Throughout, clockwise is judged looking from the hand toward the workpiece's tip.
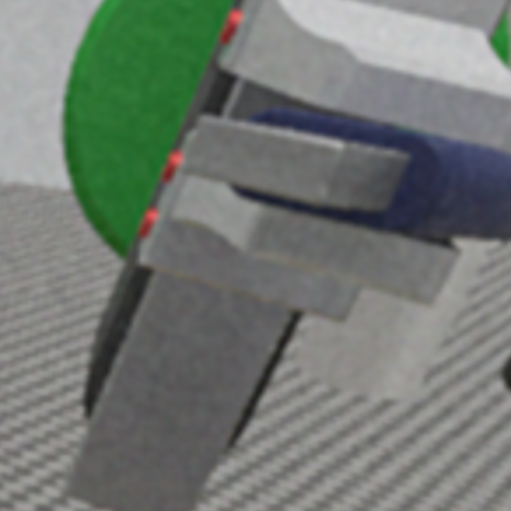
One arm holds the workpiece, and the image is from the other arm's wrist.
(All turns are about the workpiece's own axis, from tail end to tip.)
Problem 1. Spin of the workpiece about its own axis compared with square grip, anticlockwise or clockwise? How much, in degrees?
Clockwise, 4 degrees
